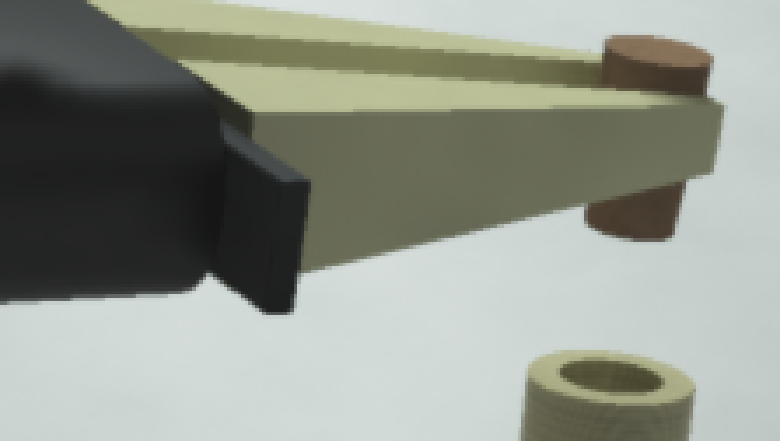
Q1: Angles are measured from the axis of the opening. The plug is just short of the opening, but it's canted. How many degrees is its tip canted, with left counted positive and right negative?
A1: +3°
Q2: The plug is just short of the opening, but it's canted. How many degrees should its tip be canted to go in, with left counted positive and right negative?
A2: -3°
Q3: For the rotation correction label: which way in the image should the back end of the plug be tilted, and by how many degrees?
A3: Left, 3°
